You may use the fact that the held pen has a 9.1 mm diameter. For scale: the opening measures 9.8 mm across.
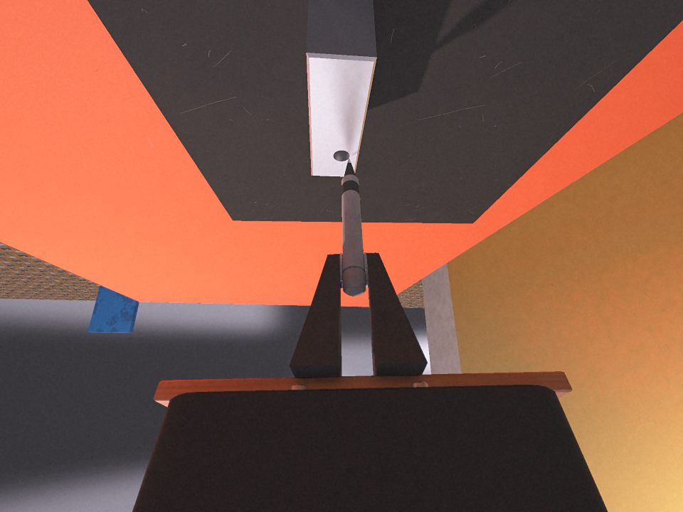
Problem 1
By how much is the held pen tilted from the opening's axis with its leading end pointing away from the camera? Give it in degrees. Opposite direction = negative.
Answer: 20.3
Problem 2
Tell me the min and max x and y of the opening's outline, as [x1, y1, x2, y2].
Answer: [333, 150, 349, 161]
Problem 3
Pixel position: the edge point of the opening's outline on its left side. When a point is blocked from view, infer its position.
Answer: (333, 156)
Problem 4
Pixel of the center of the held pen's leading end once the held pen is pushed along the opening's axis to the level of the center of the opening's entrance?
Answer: (349, 156)
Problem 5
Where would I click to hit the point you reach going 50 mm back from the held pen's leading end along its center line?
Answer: (351, 217)
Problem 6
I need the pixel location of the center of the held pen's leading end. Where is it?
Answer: (349, 159)
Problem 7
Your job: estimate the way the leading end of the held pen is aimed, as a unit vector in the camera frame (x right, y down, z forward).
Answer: [-0.01, -0.77, 0.63]
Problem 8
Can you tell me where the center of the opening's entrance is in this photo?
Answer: (341, 156)
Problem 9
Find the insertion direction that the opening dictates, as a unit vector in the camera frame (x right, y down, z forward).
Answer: [-0.01, -0.95, 0.32]
